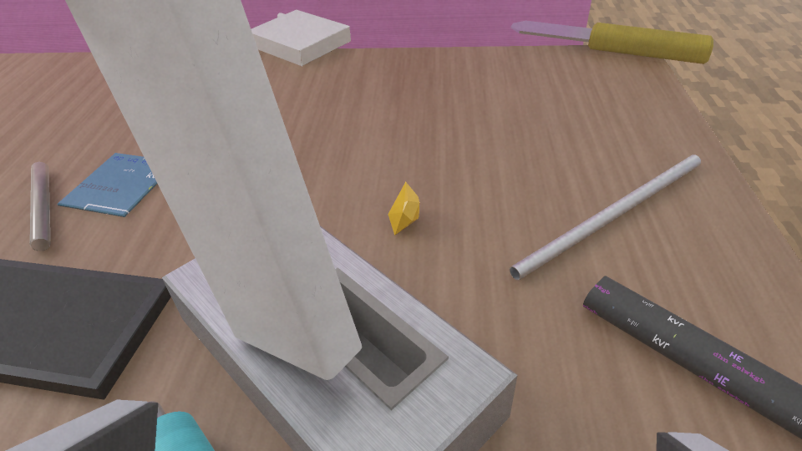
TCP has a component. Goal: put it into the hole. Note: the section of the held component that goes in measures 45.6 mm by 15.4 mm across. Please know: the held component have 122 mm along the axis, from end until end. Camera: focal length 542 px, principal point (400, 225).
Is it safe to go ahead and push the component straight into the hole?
Not yet. Tilt the component's rear end 7 degrees to the right and 14 degrees toward the viewer, pivoting on its tip. Turn it 11 degrees clockwise, as seen from its rear end. Move the component 21.0 mm to the right and 3.4 mm away from the viewer. Then guide it straight in.
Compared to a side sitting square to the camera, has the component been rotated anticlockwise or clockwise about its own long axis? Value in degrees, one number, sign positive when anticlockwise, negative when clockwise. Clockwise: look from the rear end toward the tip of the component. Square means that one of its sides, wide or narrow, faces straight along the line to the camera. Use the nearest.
28
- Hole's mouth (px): (361, 329)
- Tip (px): (295, 340)
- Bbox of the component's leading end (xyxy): [231, 307, 365, 382]
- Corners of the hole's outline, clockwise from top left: (298, 304), (336, 278), (430, 356), (391, 390)
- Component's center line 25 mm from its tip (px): (267, 276)
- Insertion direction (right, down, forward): [0.04, 0.74, 0.67]
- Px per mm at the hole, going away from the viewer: 2.5
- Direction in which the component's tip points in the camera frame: [0.22, 0.84, 0.50]
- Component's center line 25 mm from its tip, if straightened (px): (279, 286)
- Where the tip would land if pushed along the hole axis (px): (298, 353)
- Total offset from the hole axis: 21.3 mm
